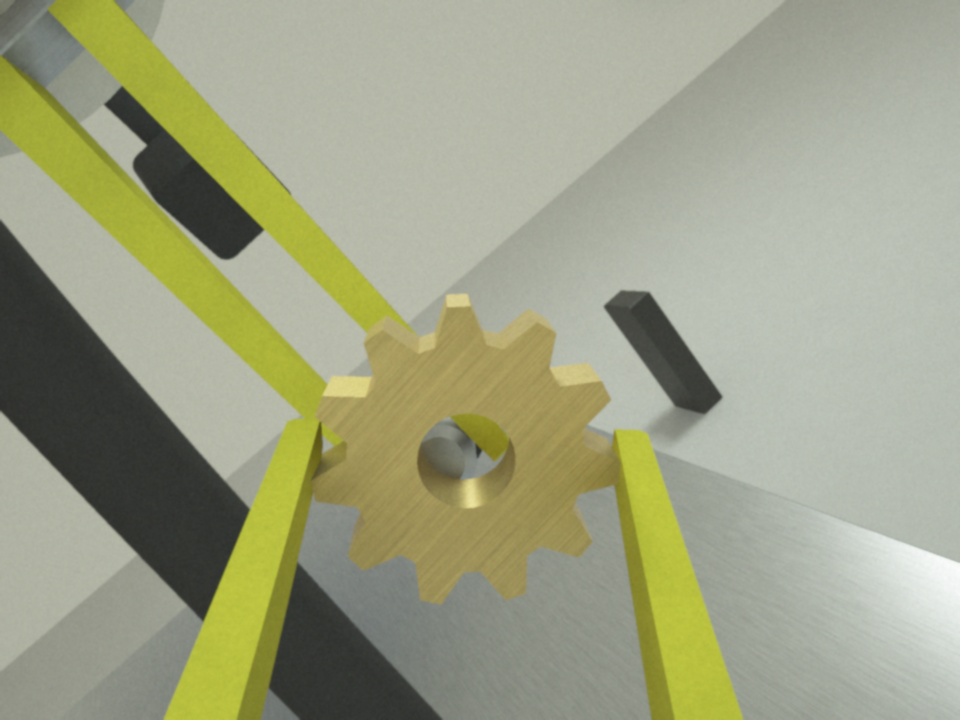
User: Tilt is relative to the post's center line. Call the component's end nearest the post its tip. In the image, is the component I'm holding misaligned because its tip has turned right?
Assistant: No

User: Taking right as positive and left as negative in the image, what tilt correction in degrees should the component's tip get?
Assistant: 2°

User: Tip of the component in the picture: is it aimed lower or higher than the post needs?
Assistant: higher

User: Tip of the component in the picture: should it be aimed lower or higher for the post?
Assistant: lower

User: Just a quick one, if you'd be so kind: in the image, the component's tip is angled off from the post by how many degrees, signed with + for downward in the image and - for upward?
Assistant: -13°

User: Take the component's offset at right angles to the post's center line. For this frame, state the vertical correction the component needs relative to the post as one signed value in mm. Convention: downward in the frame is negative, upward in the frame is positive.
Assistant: -4.7 mm

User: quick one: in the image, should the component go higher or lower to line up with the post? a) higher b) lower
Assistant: b

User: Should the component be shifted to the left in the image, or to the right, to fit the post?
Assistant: It should be shifted to the left.

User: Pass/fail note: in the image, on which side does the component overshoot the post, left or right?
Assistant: Right

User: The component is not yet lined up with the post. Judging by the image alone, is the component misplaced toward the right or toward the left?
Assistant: Toward the right
